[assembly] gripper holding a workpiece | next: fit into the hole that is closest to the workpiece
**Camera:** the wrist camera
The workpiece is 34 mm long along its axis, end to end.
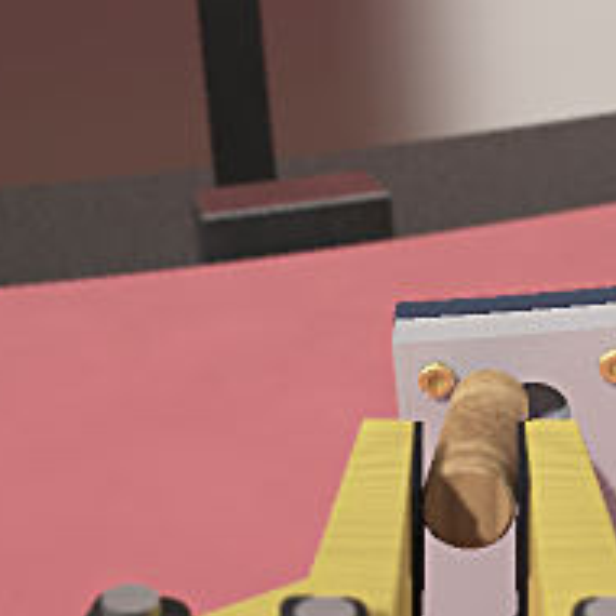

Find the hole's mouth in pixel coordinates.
(532, 416)
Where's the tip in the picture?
(490, 404)
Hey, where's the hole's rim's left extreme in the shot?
(493, 419)
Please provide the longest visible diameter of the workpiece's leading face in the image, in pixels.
70 px
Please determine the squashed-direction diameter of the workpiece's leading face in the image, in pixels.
64 px
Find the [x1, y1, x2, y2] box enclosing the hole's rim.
[493, 382, 570, 450]
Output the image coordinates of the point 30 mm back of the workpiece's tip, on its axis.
(470, 494)
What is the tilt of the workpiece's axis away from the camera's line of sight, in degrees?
19.7°
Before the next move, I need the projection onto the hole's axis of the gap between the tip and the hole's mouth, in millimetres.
7.2 mm
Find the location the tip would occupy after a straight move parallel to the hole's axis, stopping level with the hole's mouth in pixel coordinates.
(489, 382)
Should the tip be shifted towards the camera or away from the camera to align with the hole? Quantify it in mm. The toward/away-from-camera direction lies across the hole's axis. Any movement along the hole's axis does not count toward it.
away, 5.6 mm
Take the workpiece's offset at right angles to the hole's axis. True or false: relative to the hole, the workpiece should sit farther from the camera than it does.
True
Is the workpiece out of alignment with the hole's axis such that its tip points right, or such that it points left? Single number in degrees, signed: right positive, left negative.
+4.5
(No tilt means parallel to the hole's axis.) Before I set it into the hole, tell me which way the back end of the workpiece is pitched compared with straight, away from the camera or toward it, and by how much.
Toward the camera by 5.2°
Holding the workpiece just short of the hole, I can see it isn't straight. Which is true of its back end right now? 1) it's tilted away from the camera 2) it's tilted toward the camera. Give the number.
2
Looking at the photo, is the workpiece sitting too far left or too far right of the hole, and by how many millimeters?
Too far left, 5.4 mm
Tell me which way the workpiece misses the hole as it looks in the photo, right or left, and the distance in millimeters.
Left, 5.4 millimeters
